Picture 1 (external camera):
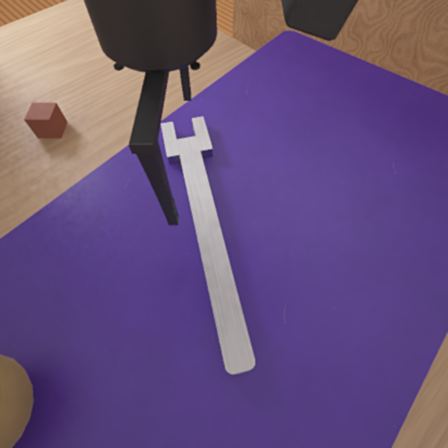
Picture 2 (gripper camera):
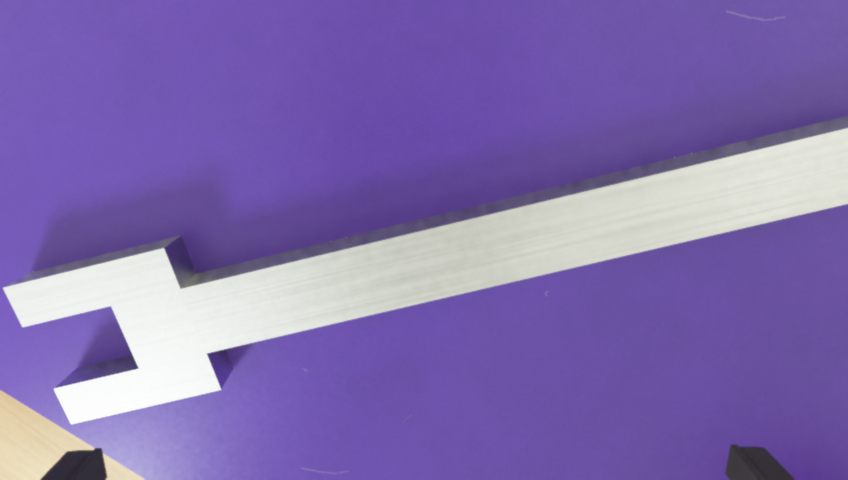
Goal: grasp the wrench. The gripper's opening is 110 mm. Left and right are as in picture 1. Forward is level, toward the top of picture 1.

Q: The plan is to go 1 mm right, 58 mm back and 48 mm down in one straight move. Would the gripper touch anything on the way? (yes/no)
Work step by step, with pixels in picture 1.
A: Path of the gripper's tip: (181, 152) to (186, 253)
Height above the table: 85 mm to 36 mm
Nothing is in the way.
Answer: no
